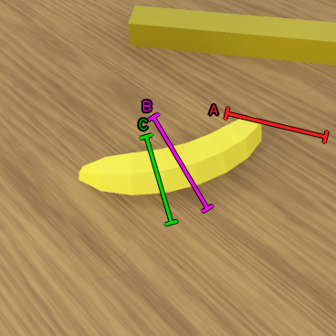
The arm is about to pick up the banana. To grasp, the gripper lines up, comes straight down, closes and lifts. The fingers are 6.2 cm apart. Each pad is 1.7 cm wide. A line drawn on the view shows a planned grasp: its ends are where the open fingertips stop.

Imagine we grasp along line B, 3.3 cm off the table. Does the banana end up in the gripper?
No
